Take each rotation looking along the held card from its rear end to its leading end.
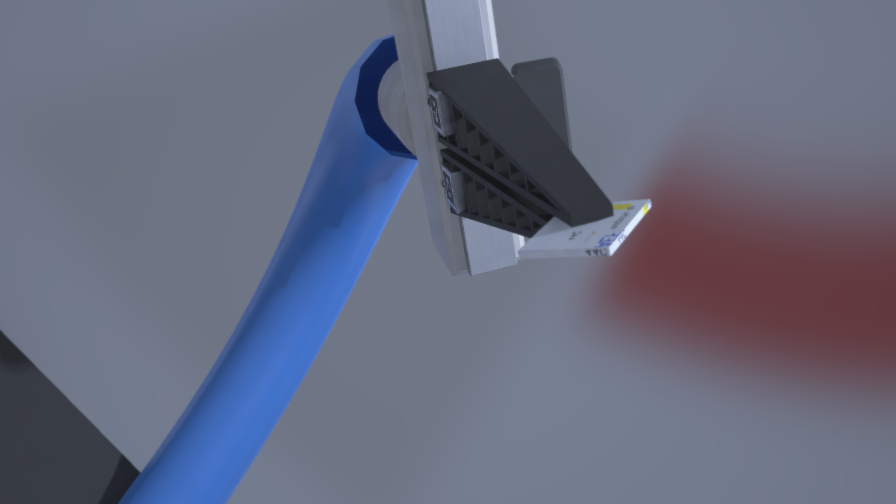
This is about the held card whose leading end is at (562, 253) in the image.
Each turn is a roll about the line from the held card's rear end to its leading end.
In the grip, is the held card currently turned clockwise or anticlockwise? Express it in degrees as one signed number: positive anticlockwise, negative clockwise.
-6
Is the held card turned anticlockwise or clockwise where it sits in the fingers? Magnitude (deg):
6° clockwise
